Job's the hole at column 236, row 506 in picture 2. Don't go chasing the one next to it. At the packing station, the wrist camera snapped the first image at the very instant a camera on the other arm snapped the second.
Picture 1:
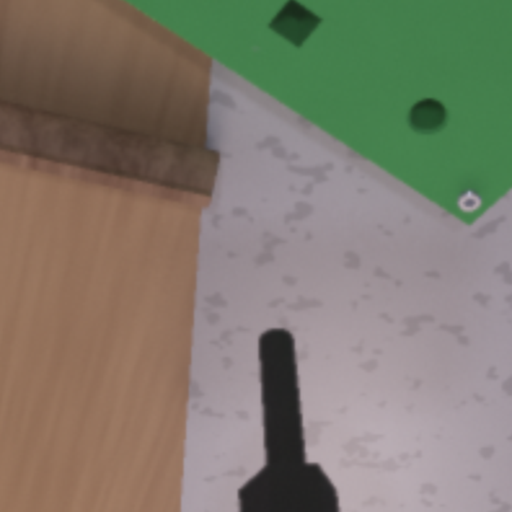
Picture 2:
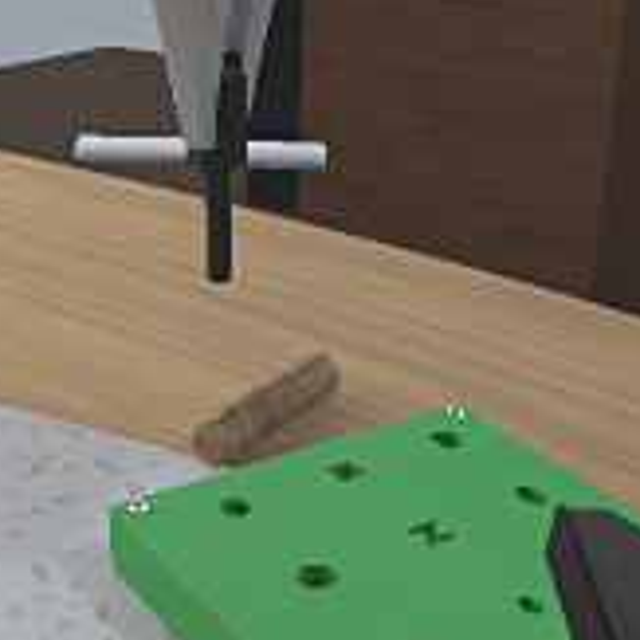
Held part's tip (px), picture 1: (276, 337)
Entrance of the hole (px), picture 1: (428, 116)
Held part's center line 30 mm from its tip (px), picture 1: (288, 488)
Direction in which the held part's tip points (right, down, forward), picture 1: [-0.09, -0.62, 0.78]
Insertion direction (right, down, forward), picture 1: [0.00, -0.62, 0.78]
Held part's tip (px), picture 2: (219, 279)
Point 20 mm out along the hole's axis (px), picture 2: (237, 432)
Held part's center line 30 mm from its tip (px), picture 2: (217, 164)
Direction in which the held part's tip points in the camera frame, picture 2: [0.02, 0.82, 0.57]
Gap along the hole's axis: 44.8 mm
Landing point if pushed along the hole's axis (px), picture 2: (217, 440)
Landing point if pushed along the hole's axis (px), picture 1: (283, 180)
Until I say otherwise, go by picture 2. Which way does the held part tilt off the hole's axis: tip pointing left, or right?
Right
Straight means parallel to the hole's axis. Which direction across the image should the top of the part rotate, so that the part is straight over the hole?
Right
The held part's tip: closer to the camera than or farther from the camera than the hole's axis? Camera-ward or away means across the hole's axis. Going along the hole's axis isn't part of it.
Farther
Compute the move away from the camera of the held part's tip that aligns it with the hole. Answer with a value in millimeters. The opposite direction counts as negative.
-32.3
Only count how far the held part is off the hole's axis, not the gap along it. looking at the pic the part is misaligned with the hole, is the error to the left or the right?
to the left
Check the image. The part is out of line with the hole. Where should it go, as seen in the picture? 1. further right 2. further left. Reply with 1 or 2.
1
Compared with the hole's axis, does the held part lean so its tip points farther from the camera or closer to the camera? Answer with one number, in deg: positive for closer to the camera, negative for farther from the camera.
-5
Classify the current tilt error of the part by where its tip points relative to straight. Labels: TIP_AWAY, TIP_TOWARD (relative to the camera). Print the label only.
TIP_AWAY
